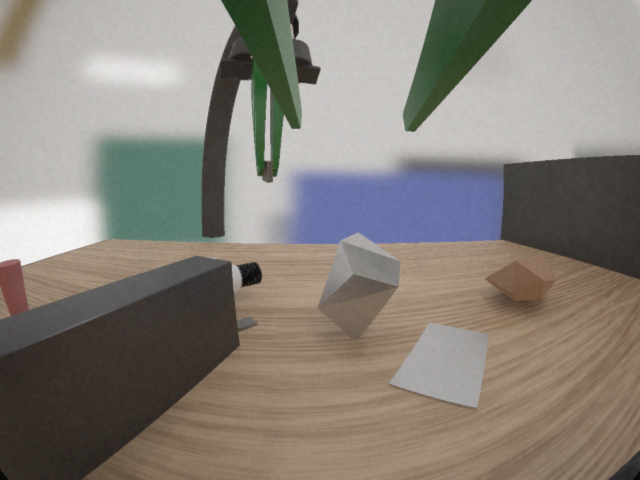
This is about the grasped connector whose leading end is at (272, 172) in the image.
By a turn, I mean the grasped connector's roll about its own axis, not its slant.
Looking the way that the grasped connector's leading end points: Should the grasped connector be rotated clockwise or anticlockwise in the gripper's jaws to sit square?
anticlockwise
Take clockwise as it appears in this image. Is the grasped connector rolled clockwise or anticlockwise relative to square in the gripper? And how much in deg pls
anticlockwise, 6°
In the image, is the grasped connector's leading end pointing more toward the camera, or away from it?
toward
